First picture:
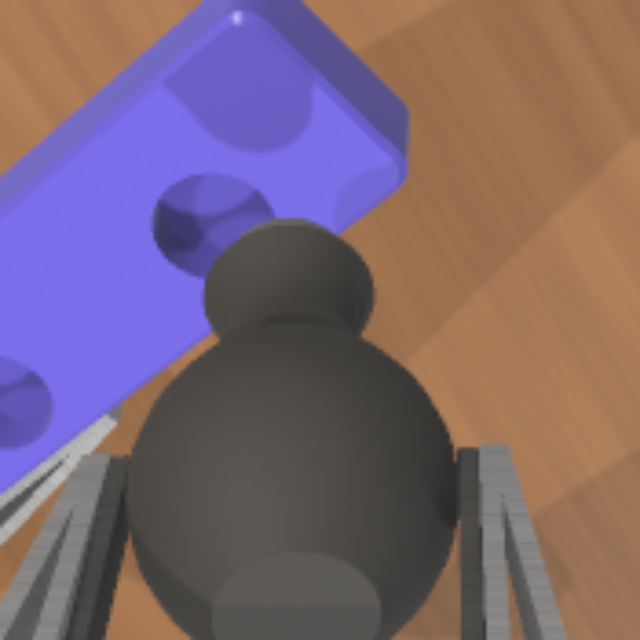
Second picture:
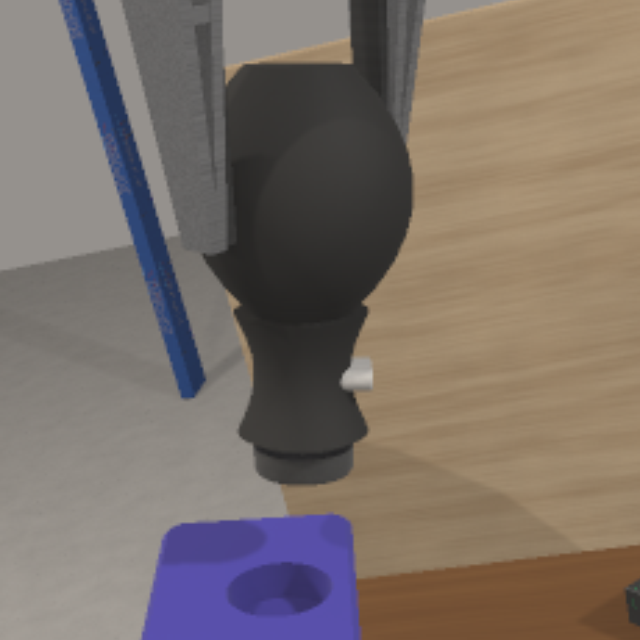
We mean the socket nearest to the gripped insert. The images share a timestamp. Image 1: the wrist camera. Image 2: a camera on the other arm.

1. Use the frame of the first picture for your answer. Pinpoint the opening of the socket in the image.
(214, 227)

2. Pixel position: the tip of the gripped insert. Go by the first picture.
(288, 269)

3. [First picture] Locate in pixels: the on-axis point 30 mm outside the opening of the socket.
(182, 359)

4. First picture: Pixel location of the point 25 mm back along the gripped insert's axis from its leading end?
(291, 388)

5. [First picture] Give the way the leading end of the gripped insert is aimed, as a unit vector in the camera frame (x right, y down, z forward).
[-0.08, -0.45, 0.89]

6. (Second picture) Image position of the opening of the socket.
(279, 588)

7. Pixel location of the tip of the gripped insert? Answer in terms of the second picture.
(304, 468)

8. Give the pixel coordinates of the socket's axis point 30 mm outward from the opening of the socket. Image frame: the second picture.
(262, 412)

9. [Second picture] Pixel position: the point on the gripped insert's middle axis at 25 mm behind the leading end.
(301, 313)

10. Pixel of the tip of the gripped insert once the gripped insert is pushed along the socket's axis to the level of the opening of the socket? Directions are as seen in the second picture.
(310, 554)

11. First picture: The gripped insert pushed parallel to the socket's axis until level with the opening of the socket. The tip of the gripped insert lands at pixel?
(298, 206)

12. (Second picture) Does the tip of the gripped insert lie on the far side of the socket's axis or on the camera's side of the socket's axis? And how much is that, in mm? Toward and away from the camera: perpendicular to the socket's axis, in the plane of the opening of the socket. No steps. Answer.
10.4 mm to the far side

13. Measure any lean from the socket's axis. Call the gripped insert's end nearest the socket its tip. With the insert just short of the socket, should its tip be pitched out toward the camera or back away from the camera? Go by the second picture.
Back away from the camera

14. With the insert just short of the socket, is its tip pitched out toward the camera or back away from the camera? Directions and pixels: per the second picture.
Out toward the camera

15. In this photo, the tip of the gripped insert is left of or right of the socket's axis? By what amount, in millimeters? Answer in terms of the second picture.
5.5 mm right

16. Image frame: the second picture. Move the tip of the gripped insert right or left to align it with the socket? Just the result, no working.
Left
